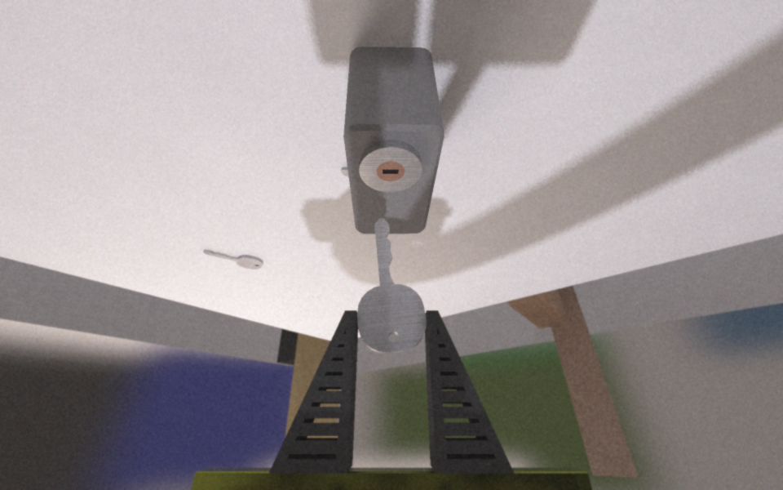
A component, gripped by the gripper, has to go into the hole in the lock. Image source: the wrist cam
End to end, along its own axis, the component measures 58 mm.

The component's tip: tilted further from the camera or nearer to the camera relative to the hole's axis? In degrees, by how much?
Nearer, 2 deg
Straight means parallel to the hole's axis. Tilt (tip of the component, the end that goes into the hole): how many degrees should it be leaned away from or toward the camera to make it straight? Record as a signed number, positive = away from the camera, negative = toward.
2°
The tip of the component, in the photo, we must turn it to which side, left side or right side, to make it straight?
right
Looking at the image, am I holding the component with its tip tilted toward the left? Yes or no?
Yes
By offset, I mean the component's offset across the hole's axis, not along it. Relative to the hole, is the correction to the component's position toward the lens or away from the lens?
Toward the lens
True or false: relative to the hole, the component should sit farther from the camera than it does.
False
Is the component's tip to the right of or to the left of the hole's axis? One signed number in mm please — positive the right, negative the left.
-4.5
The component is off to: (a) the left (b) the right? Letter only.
a
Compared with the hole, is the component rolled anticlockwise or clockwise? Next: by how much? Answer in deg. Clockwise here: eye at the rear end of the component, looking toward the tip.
Anticlockwise, 2 deg
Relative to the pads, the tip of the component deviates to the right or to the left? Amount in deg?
Left, 6 deg
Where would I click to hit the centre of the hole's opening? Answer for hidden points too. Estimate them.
[390, 171]
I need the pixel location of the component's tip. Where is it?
[381, 219]
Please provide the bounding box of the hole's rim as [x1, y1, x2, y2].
[382, 169, 398, 173]
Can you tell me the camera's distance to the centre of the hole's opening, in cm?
14.6 cm
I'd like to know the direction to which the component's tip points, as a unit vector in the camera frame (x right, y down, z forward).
[-0.10, -0.87, 0.48]
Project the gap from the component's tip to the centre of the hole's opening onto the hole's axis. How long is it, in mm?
17.7 mm
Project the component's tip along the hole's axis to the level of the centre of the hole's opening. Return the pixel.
[381, 189]
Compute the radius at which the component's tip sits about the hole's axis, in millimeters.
12.8 mm
